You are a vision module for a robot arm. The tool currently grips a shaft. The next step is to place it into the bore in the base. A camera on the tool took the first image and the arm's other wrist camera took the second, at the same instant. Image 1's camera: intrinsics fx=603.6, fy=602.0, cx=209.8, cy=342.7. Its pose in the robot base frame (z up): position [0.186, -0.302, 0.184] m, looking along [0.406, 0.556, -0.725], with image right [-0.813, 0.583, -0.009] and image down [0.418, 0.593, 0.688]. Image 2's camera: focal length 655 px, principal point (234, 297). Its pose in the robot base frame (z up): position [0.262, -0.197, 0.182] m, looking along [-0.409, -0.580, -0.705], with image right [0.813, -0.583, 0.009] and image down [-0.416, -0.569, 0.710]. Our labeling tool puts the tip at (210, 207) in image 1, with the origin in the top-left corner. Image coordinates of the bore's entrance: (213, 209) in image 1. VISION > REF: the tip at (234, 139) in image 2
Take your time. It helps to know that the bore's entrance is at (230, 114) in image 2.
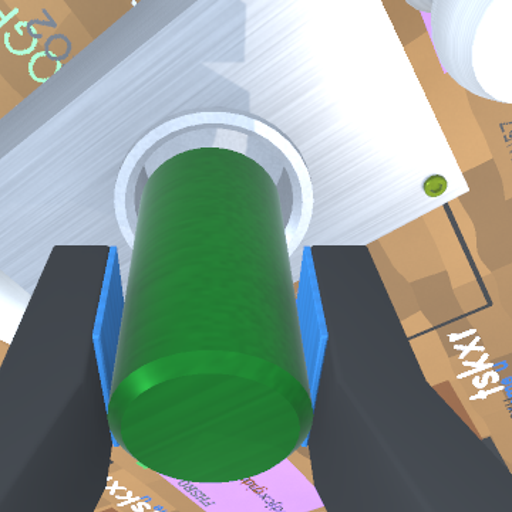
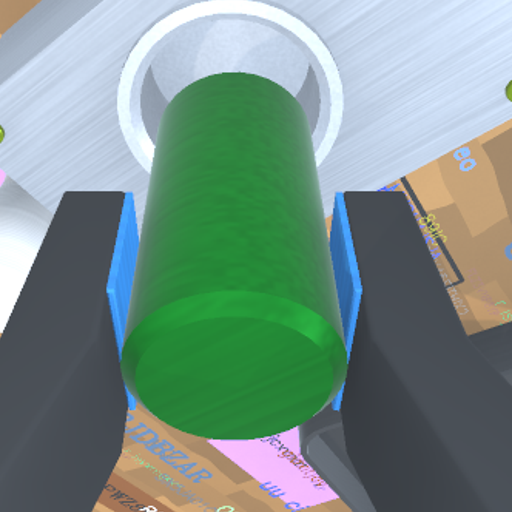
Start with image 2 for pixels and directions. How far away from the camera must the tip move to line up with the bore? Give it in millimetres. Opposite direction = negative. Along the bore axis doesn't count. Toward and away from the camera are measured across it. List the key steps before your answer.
Image 2: tip at (234, 139), bore at (230, 114)
Image 1: tip at (210, 207), bore at (213, 209)
Let g be the gap along the axis, d the offset away from image 2's camera, and s the offset to the right in image 2
s ≈ 0.6 mm
In image 2 it looks 4.6 mm out along the axis: 0.49 g + 0.87 d = 4.6
In image 1 it looks -0.3 mm out along the axis: 0.51 g - 0.86 d + 0.01 s = -0.3
Solving: g = 4.3 mm, d = 2.9 mm
Answer: -2.9

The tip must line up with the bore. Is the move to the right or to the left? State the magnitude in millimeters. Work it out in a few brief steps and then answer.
Tip at (234, 139), bore at (230, 114)
Gap along the axis ≈ 4.2 mm
Pushed straight in, it lands at (233, 127)
Its miss has a component of 3.4 px to the right
Scale that way ≈ 5.34 px/mm
Offset = 3.4 / 5.34 = 0.6 mm
Answer: Left, 0.6 mm

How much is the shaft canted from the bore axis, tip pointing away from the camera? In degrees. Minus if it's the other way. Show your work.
Tip at (234, 139)
50 mm back along its center line: (234, 343)
If it were straight, that would be at (237, 346)
The difference has a component of 3.7 px nearer to the camera
At about 5.02 px/mm, that's 3.7 / 5.02 = 0.7 mm
Its rear end leans asin(0.7 / 50) = 1° that way, so its tip points further from the camera
Answer: 1
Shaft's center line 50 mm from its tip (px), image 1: (210, 395)
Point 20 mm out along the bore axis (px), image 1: (213, 265)
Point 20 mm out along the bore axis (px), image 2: (231, 176)
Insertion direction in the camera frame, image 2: [-0.01, -0.71, 0.70]
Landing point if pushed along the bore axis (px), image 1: (210, 197)
